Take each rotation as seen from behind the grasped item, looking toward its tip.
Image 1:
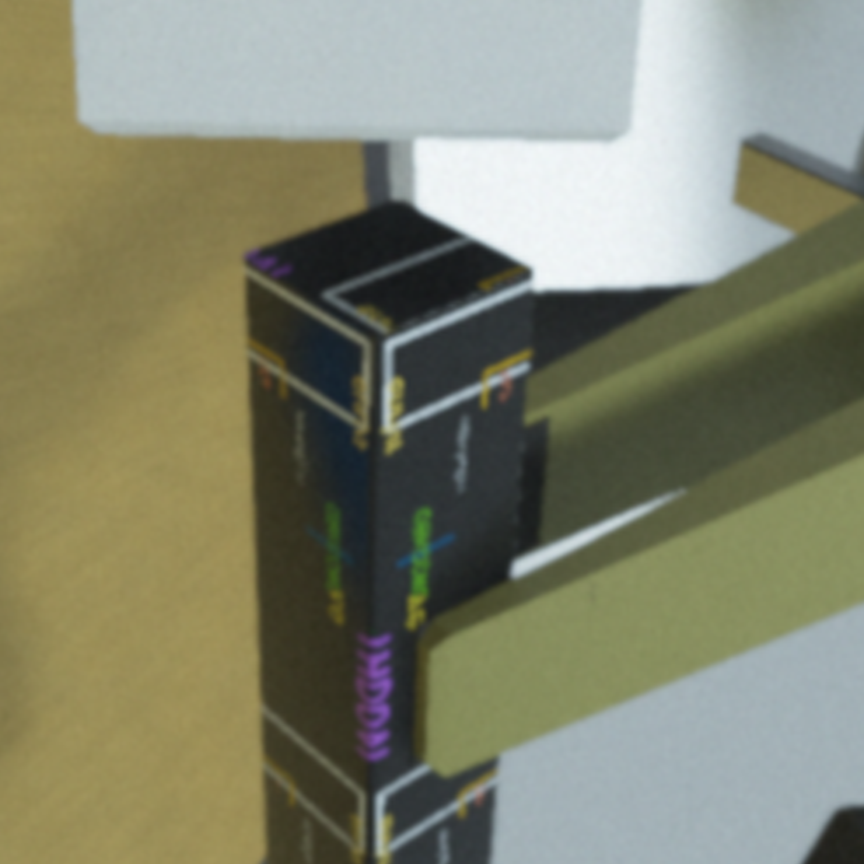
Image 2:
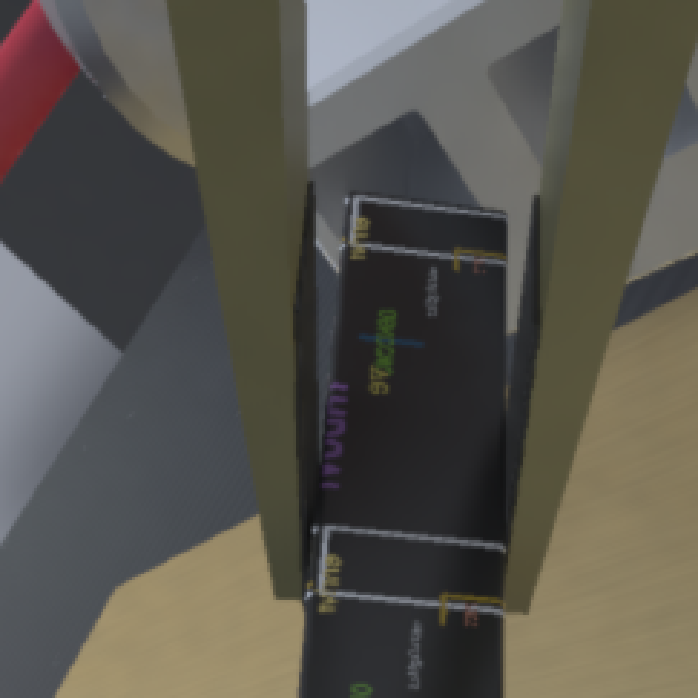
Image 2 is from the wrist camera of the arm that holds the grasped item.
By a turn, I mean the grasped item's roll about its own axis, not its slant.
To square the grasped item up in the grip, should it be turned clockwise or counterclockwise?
counterclockwise
